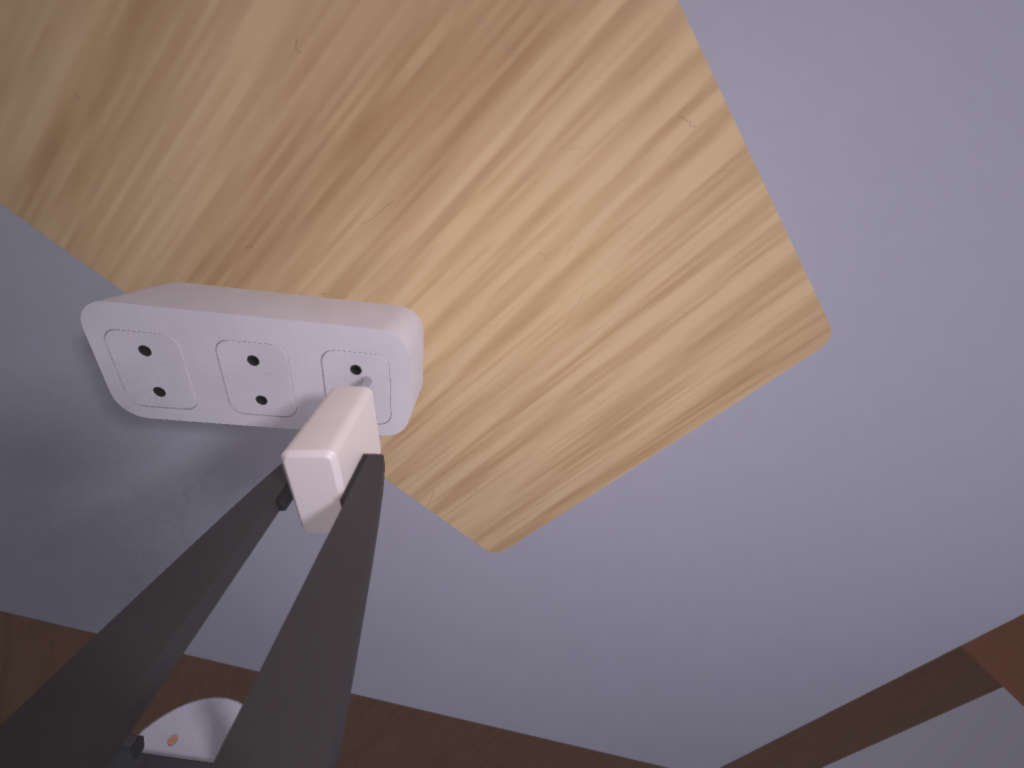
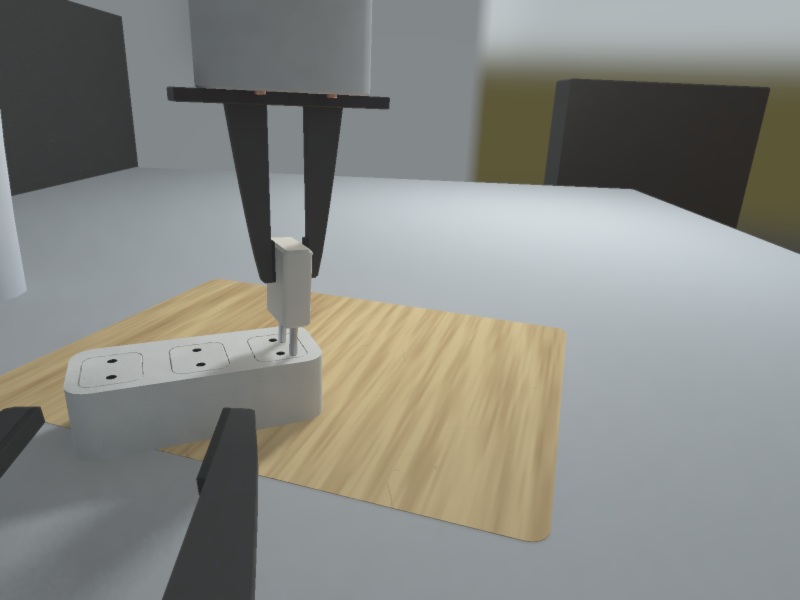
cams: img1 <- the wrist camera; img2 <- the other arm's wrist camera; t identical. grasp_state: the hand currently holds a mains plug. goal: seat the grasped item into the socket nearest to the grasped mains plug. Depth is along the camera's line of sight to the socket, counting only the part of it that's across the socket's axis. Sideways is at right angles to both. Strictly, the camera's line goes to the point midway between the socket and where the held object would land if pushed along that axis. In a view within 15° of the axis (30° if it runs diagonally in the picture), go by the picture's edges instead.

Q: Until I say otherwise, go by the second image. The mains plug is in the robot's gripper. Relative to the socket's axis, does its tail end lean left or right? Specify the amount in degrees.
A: right, 2°
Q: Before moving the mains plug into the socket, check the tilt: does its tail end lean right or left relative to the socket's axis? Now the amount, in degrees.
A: right, 2°
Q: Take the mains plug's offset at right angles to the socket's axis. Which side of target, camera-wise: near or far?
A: Near.
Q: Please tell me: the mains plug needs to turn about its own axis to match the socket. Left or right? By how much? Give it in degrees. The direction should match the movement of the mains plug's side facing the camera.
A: left, 5°
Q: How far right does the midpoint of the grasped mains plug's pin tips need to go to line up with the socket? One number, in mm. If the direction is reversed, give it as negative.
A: -6
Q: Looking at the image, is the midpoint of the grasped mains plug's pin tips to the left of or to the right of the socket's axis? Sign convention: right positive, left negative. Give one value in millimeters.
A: 6
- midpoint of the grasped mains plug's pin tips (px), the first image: (369, 399)
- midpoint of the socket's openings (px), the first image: (357, 389)
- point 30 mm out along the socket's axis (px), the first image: (329, 427)
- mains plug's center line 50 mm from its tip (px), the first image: (328, 475)
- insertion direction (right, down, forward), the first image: [-0.04, -0.45, 0.89]
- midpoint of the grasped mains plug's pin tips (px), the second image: (287, 348)
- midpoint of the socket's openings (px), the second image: (276, 346)
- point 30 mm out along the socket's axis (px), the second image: (274, 296)
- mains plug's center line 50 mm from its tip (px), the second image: (288, 261)
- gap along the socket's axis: 0 mm
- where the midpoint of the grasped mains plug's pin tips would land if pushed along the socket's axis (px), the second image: (287, 348)
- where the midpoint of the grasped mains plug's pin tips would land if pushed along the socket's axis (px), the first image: (369, 399)
